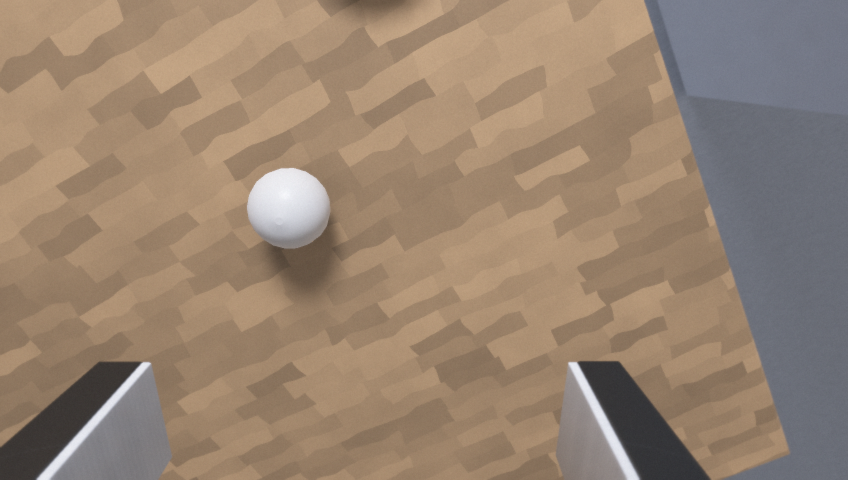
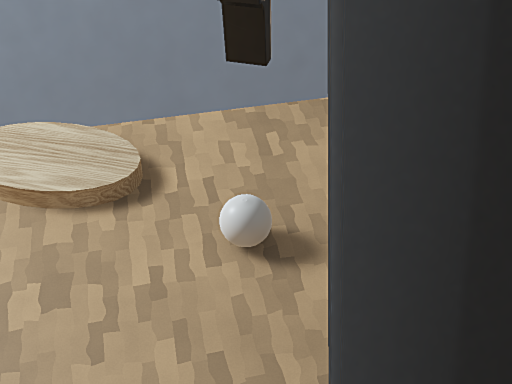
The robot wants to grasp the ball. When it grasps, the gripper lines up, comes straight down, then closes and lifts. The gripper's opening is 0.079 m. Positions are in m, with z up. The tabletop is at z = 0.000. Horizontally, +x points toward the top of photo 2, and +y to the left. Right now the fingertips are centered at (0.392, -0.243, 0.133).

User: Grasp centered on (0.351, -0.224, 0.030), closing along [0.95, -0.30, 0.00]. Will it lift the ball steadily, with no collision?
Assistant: No
